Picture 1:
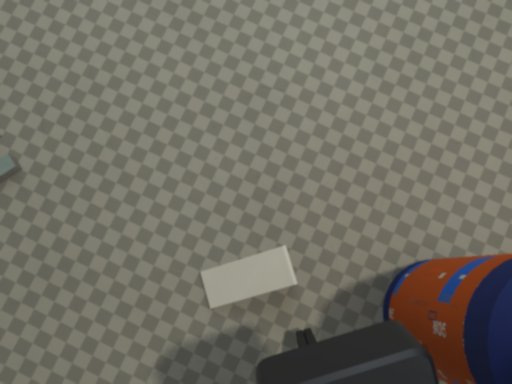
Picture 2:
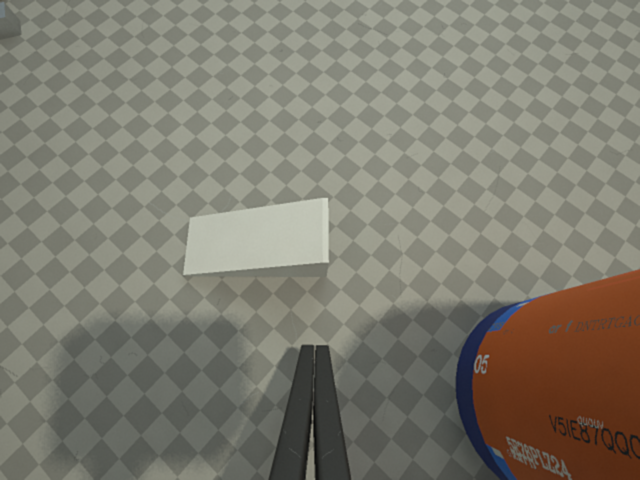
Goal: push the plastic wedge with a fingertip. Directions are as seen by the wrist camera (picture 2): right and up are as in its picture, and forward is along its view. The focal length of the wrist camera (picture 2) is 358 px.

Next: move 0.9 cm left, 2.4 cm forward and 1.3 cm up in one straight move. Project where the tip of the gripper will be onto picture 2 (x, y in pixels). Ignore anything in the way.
(291, 309)

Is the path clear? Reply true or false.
false

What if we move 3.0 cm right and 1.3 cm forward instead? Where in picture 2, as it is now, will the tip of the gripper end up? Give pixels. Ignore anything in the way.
(397, 349)

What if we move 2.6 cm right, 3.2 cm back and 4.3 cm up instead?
(420, 229)

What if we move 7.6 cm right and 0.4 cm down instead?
(544, 373)
